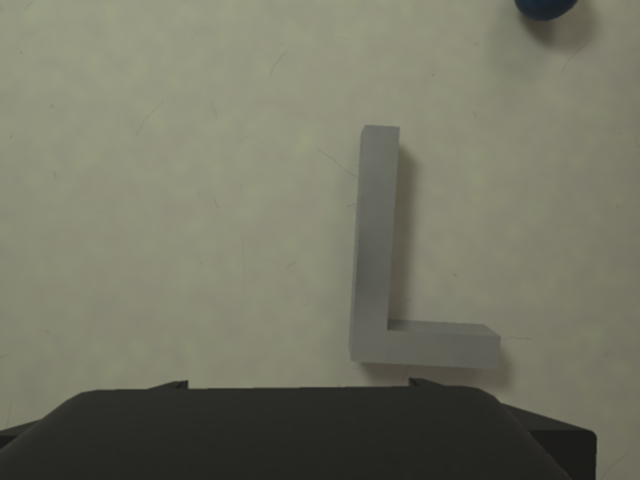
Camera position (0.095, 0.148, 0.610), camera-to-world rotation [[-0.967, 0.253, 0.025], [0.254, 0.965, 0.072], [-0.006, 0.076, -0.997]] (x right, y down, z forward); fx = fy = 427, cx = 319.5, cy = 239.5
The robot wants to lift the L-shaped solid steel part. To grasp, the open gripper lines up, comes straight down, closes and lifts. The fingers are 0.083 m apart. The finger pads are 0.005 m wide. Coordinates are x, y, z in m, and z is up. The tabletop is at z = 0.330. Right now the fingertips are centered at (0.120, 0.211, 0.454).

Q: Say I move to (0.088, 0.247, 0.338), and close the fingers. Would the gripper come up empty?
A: Yes.

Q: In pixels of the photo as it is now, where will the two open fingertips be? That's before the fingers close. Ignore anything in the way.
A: (307, 351) and (434, 350)
